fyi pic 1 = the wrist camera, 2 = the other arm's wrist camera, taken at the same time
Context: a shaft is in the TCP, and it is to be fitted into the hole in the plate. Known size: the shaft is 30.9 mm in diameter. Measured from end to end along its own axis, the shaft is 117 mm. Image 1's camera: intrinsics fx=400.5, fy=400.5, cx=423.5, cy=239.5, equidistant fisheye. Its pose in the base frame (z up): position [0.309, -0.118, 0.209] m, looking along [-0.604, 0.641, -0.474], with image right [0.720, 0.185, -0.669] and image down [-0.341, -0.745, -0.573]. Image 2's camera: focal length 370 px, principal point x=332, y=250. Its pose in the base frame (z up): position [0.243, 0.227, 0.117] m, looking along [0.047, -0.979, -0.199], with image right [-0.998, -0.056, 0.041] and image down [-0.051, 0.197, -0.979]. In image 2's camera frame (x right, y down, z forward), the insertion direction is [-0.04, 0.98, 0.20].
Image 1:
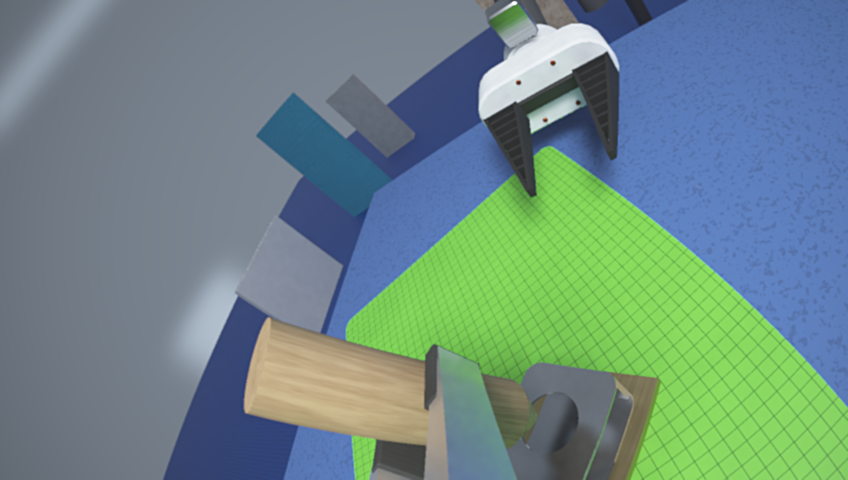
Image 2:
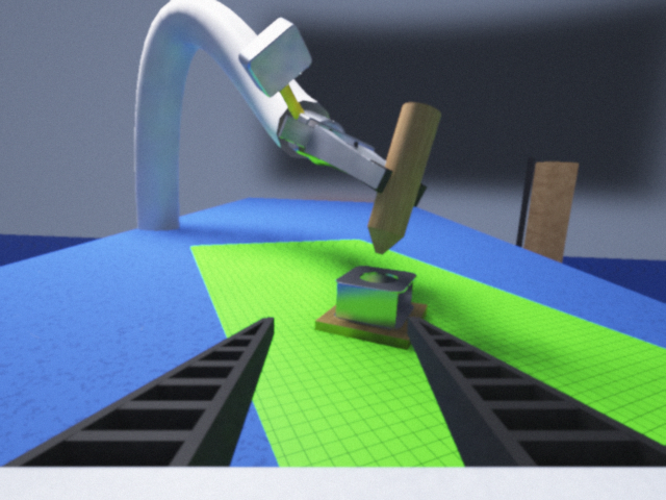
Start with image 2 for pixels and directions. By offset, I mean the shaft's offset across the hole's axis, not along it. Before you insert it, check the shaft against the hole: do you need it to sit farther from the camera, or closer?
Closer

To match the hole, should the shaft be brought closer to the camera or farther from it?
Closer

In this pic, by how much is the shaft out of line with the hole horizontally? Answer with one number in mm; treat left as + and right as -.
+2 mm

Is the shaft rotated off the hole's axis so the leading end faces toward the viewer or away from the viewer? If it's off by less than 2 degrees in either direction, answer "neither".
toward

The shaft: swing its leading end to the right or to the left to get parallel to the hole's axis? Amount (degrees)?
13 degrees right

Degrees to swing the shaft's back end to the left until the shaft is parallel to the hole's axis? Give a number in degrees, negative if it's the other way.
13
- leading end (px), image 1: x=532, y=417
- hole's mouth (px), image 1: x=548, y=422
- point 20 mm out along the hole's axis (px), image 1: x=528, y=411
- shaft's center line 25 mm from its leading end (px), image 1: x=490, y=413
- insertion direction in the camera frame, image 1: [0.67, 0.57, 0.47]
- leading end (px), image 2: x=378, y=254
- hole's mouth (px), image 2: x=379, y=277
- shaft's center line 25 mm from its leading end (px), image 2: x=387, y=224
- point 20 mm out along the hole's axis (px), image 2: x=380, y=253
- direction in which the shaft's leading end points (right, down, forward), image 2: [-0.28, 0.96, 0.04]
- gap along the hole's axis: 19 mm
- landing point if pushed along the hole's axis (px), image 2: x=377, y=276
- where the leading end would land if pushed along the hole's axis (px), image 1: x=550, y=427
